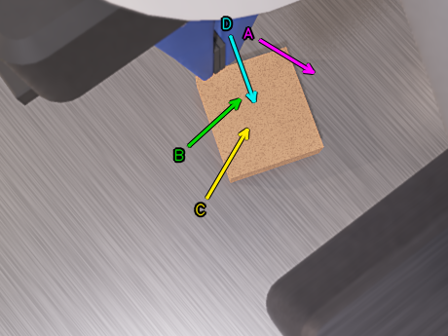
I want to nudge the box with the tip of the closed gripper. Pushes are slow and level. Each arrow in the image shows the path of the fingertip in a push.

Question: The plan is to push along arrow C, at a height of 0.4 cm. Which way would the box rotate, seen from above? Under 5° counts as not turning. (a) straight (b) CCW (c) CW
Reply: b
